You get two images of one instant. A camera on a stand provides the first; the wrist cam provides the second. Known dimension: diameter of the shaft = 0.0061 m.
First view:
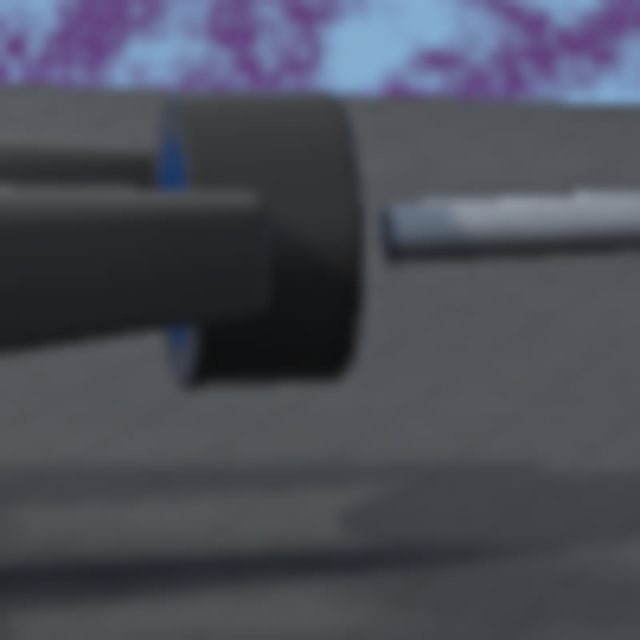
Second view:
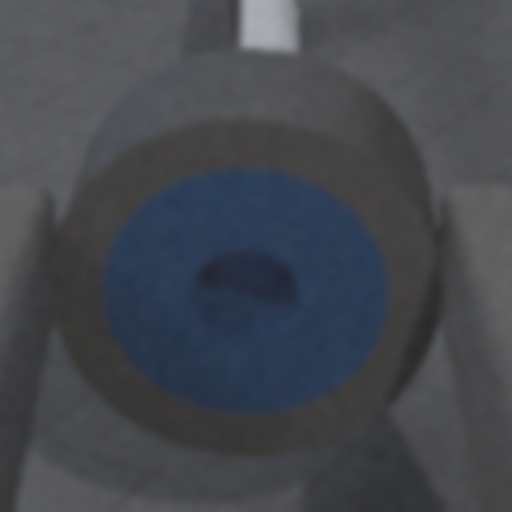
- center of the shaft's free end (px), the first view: (387, 234)
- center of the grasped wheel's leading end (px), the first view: (339, 236)
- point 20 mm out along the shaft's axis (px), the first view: (192, 243)
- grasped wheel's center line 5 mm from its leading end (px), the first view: (290, 237)
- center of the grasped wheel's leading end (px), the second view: (253, 207)
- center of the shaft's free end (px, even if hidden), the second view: (274, 183)
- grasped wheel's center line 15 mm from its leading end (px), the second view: (246, 285)
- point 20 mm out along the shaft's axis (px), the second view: (278, 285)
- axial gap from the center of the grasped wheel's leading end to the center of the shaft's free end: 5 mm
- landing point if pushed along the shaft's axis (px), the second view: (253, 186)
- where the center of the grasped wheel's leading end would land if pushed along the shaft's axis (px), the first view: (383, 234)

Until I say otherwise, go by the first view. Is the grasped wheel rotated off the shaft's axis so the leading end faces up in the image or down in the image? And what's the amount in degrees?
0°

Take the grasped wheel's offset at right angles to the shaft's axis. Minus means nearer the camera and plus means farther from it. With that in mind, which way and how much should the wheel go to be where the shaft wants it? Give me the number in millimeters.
-2 mm

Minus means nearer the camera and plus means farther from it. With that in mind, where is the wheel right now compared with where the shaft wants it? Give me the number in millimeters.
+2 mm

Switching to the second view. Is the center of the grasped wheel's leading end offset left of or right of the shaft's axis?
left

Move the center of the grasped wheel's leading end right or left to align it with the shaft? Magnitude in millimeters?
right, 2 mm
